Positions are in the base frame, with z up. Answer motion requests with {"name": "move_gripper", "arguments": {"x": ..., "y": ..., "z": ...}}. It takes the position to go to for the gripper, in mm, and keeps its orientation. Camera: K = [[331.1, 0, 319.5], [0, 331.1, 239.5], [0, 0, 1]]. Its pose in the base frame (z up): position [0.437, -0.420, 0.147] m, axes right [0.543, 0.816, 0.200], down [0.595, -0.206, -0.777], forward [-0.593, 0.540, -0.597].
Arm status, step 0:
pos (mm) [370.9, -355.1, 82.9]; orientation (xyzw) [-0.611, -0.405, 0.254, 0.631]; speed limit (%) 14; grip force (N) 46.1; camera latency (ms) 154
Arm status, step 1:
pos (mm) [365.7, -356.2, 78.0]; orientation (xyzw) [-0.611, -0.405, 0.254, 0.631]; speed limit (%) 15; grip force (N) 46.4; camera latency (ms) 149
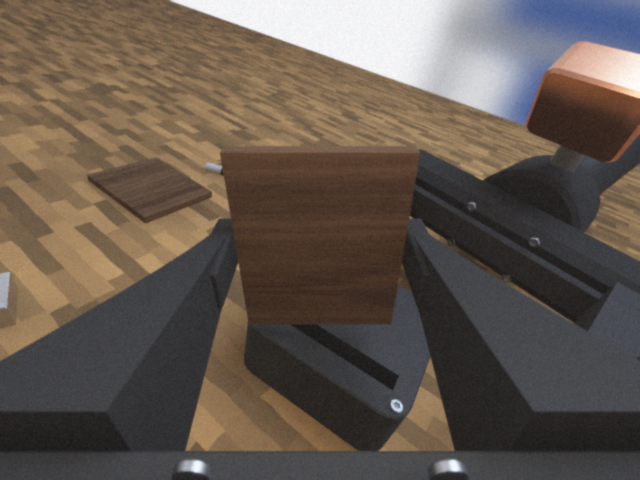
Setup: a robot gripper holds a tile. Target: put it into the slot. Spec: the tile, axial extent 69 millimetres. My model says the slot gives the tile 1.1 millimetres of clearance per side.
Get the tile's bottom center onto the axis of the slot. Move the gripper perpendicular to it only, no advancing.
{"name": "move_gripper", "arguments": {"x": 371.6, "y": -351.1, "z": 78.0}}
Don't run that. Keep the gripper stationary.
{"name": "move_gripper", "arguments": {"x": 365.7, "y": -356.2, "z": 78.0}}
